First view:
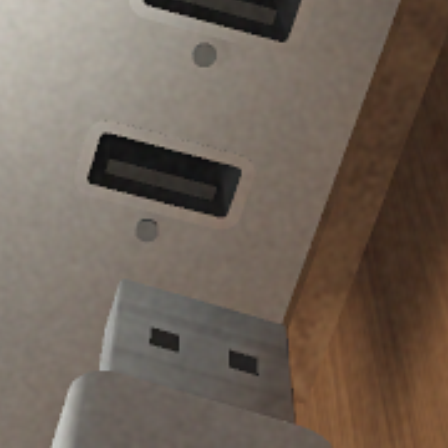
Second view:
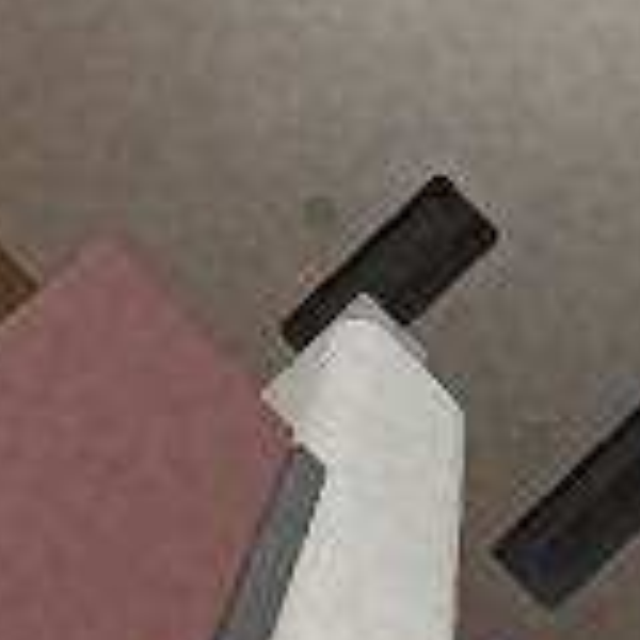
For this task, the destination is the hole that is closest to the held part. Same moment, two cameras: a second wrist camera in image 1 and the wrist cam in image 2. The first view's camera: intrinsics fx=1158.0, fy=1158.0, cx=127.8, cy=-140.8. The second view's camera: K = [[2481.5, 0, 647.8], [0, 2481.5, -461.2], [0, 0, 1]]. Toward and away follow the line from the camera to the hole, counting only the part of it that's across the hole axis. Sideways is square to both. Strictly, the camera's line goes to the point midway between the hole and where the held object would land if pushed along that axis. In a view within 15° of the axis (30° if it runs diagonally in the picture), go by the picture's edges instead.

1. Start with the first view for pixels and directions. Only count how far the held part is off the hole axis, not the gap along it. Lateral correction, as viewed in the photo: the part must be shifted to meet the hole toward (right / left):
Left
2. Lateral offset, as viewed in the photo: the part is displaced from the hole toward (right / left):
Right
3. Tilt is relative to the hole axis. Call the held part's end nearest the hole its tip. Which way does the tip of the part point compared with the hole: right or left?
Right
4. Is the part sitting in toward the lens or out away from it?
out
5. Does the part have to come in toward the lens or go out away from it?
in
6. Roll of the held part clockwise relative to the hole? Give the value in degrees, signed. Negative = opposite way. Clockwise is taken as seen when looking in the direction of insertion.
-1
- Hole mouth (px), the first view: (164, 175)
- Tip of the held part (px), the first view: (195, 327)
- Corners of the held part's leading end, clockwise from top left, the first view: (121, 275), (288, 323), (268, 378), (104, 330)
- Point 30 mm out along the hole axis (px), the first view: (179, 427)
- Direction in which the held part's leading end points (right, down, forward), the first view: [0.07, -0.21, 0.97]
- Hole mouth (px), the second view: (389, 281)
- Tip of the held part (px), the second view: (305, 414)
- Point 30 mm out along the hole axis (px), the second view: (315, 492)
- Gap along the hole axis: 18.6 mm
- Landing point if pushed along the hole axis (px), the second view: (352, 294)
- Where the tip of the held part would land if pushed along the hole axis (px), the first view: (183, 190)
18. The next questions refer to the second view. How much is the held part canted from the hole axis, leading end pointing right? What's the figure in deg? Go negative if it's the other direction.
-2
